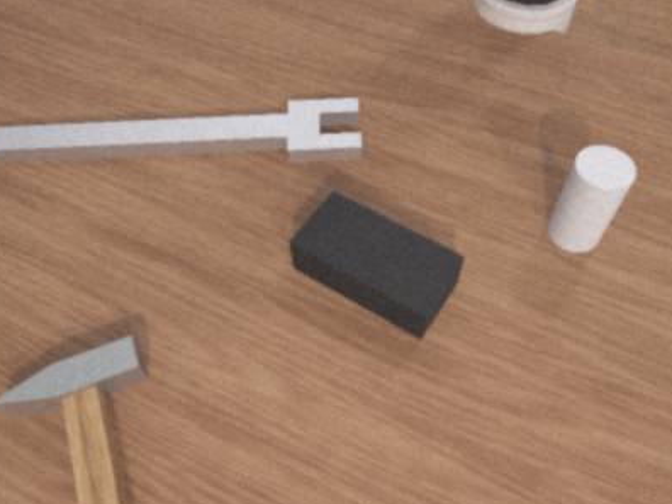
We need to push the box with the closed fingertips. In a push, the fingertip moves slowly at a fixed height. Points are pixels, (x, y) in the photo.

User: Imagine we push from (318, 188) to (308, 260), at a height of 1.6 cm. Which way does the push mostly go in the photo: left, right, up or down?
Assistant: down

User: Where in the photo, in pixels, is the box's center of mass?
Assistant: (375, 262)

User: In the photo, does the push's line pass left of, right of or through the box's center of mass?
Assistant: Left of it

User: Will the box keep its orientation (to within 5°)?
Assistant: No
